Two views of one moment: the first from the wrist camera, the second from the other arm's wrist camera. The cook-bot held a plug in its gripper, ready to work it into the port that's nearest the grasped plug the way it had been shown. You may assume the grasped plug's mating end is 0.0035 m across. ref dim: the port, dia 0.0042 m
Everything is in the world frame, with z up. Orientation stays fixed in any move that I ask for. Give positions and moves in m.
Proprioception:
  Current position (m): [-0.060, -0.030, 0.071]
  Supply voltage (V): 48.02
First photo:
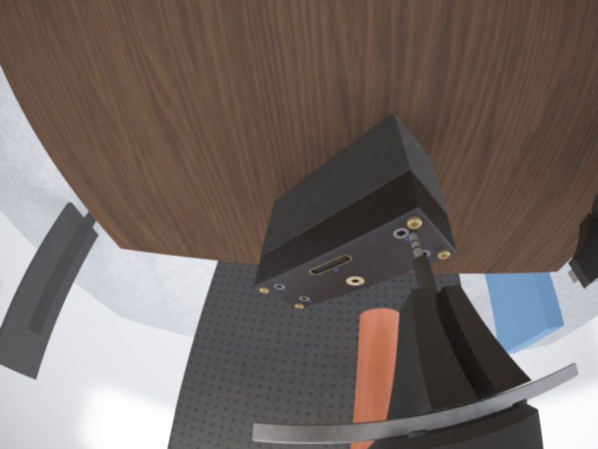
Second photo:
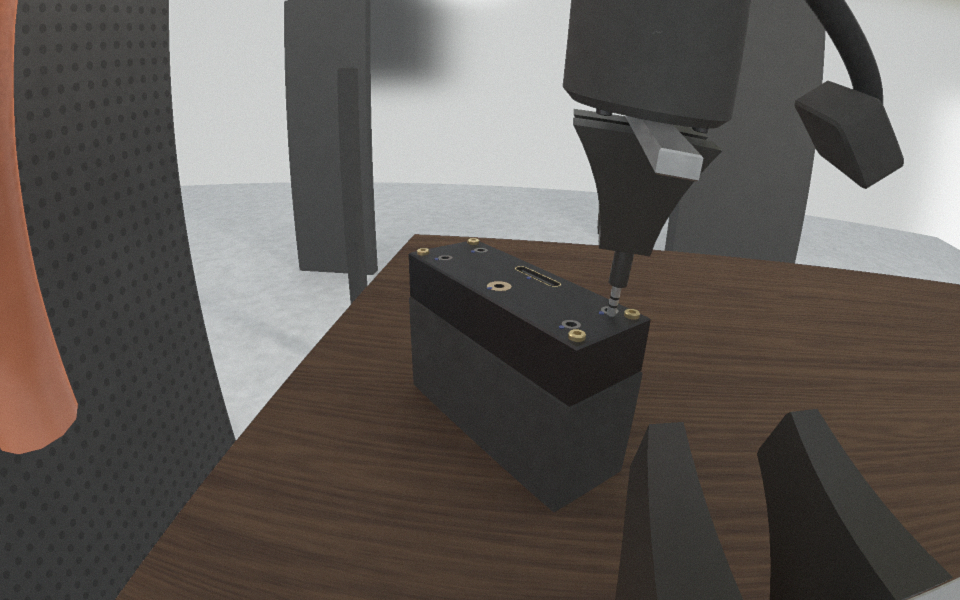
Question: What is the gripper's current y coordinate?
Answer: -0.030

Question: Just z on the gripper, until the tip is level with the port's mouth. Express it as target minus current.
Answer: [0.000, 0.000, 0.000]

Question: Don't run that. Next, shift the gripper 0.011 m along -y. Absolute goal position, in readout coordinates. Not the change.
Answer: [-0.060, -0.041, 0.071]

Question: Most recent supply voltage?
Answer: 48.02 V
